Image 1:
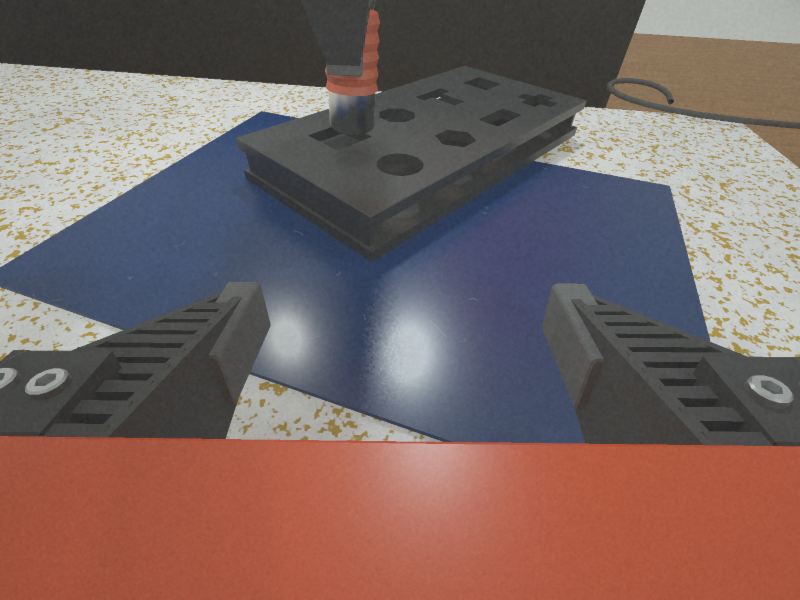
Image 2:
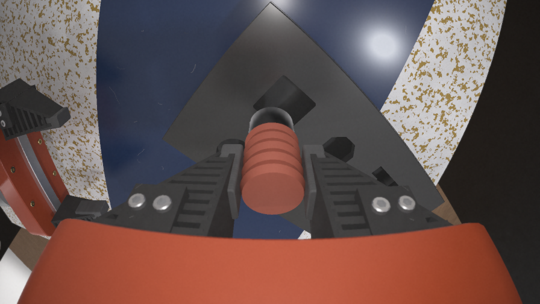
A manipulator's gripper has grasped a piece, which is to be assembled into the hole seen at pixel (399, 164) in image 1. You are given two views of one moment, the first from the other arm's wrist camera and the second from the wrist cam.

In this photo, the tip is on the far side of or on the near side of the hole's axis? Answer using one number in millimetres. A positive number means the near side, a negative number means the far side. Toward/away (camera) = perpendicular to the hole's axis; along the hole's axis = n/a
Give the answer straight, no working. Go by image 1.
-25.0
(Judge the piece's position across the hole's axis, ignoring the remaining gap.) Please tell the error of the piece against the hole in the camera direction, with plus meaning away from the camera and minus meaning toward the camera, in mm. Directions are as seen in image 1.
+25.0 mm
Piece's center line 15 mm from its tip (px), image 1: (352, 95)
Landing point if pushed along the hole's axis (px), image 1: (353, 142)
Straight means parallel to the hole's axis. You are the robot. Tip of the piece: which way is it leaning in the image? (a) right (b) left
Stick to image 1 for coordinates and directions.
b
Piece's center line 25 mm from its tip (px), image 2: (272, 154)
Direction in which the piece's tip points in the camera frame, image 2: [-0.01, -0.61, 0.79]
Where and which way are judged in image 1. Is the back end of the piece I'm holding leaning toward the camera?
No.
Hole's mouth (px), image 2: (234, 154)
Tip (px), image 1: (352, 126)
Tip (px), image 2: (271, 125)
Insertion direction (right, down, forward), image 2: [0.03, -0.58, 0.82]
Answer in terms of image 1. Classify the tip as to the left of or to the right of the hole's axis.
Left
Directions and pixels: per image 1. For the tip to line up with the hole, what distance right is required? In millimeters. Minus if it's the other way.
+24.1
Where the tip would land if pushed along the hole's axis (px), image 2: (271, 118)
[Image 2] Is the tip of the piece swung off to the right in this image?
No.
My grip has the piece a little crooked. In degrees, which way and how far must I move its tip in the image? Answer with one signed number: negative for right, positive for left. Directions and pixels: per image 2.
-3°
